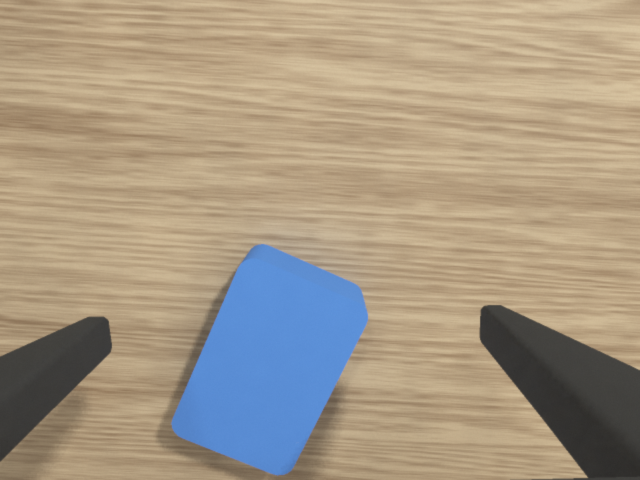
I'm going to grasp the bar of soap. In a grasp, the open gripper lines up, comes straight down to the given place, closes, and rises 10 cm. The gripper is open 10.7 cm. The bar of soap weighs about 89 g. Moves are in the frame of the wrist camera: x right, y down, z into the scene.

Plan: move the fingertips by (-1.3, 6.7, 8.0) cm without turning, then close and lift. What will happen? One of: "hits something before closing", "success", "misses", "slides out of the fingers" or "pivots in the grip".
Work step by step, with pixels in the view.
Open fingertips: (161, 442) and (392, 436)
Their height above the table: 0.4 cm
Way in: clear.
The fingers overlap it by 2.1 cm from their tips.
They meet a corner or a slope.
That's too steep for friction to hold.
Answer: slides out of the fingers

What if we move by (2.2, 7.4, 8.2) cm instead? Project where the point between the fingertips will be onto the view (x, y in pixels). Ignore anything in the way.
(350, 452)

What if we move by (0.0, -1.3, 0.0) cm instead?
(294, 284)
